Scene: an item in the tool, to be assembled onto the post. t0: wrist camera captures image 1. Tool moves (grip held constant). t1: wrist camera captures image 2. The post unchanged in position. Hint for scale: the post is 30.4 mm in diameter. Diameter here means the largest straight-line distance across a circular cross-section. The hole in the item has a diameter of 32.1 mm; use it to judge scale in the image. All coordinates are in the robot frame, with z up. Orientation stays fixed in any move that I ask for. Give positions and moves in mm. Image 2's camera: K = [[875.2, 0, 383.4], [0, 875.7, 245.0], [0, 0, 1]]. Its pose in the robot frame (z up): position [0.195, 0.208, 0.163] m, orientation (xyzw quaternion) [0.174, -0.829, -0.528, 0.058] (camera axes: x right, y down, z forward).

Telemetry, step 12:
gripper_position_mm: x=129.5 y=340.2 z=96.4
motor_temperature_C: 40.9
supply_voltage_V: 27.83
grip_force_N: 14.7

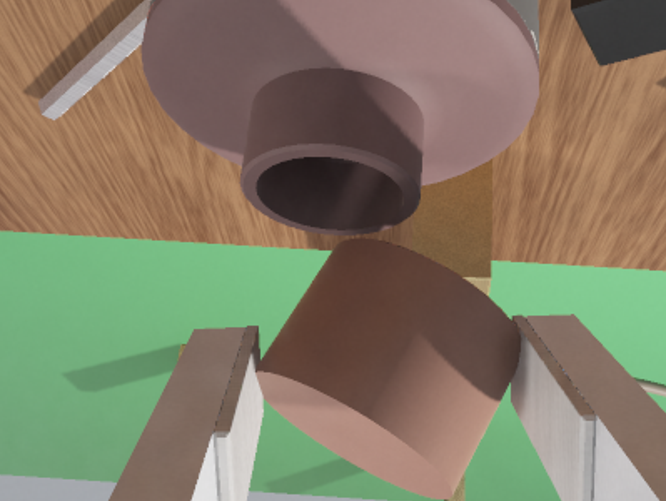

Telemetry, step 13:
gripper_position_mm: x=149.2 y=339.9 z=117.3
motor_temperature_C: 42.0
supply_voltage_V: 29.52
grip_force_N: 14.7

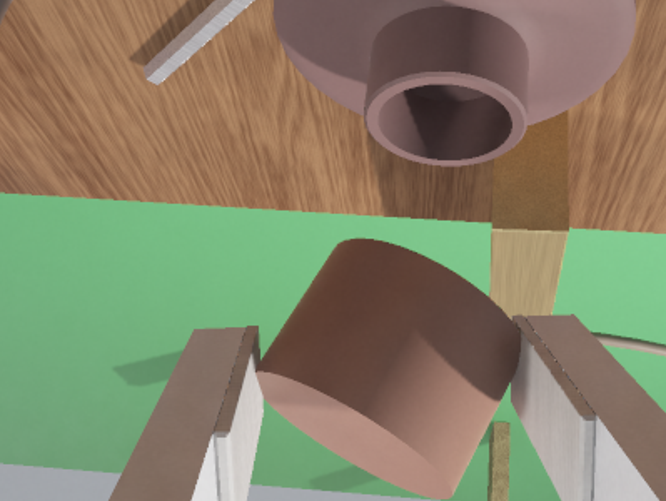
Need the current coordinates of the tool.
x=149.2 y=339.9 z=117.3
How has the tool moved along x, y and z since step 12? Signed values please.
x=19.7 y=-0.3 z=20.9
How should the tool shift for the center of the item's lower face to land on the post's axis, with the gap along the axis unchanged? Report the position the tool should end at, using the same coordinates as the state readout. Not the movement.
x=148.4 y=339.2 z=117.3
